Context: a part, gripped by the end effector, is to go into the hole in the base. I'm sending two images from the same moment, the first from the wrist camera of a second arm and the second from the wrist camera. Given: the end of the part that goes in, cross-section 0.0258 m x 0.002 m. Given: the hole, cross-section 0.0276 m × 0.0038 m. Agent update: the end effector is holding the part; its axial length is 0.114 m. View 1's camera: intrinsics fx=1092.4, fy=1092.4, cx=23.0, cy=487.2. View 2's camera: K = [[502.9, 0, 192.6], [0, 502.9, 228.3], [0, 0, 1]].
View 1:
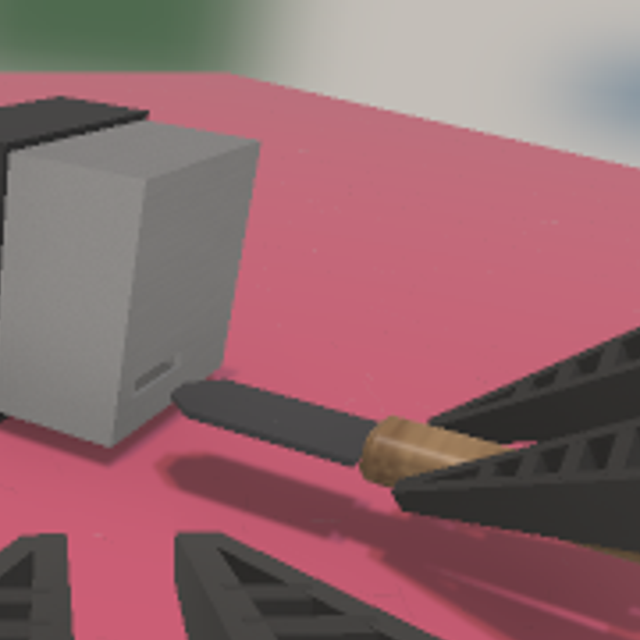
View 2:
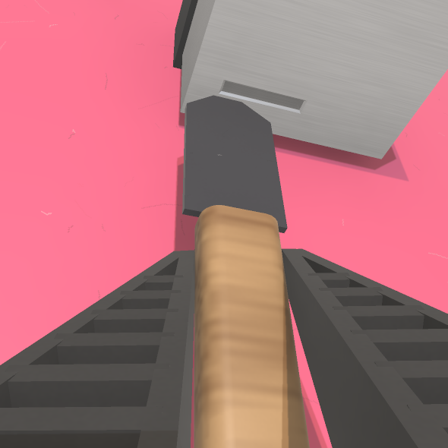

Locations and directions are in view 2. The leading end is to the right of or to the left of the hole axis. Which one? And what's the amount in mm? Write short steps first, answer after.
Leading end at [227, 100], hole at [263, 97]
Gap along the axis ≈ 11.4 mm
Pushed straight in, it lands at [225, 79]
Its miss has a component of 35.3 px left
Scale that way ≈ 3.12 px/mm
Offset = 35.3 / 3.12 = 11.3 mm
Final answer: 11.3 mm left

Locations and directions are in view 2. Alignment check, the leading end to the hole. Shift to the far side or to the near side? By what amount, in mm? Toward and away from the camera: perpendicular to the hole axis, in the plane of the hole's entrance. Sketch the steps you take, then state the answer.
View 2: leading end at [227, 100], hole at [263, 97]
View 1: leading end at [177, 389], hole at [158, 373]
Let g be the gap along the axis, d the offset away from view 2's camera, and s the offset to the right in view 2
s ≈ -11.3 mm
In view 2 it looks -1.2 mm out along the axis: 0.57 g + 0.82 d + 0.05 s = -1.2
In view 1 it looks 5.8 mm out along the axis: 0.94 g + 0.26 d + 0.23 s = 5.8
Solving: g = 11.3 mm, d = -8.6 mm
Final answer: 8.6 mm to the far side

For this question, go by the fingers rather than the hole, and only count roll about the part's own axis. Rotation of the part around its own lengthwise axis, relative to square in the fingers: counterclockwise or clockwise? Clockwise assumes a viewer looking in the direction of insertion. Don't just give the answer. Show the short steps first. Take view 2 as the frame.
Across its leading end, its midline runs from [213, 96] to [241, 103]
Square in the fingers, that would run from [212, 100] to [242, 99]
So it's rolled about 17° clockwise
Final answer: clockwise

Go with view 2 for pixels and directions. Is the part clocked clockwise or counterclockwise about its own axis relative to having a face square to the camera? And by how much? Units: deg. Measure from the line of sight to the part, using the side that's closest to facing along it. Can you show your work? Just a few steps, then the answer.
Across its leading end, its midline runs from [213, 96] to [241, 103]
Square to the camera, that would run from [212, 101] to [242, 98]
So it's rolled about 21° clockwise
Final answer: 21 deg clockwise

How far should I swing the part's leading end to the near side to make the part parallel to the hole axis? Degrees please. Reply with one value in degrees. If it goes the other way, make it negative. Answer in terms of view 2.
0

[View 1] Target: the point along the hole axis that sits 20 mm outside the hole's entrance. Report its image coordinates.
[227, 393]

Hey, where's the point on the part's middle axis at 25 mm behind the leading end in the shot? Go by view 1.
[270, 416]

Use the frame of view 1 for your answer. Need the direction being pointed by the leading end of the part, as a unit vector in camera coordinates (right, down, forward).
[-0.85, -0.30, 0.43]

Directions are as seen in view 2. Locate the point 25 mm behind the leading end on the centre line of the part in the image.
[230, 153]

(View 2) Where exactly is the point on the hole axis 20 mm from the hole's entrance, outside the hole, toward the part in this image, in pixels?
[269, 135]

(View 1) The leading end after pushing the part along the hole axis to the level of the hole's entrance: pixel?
[137, 377]

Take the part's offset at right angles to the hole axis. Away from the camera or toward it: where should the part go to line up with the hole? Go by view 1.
Away from it

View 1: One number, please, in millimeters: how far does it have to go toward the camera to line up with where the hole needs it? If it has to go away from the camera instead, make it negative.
-14.1 mm
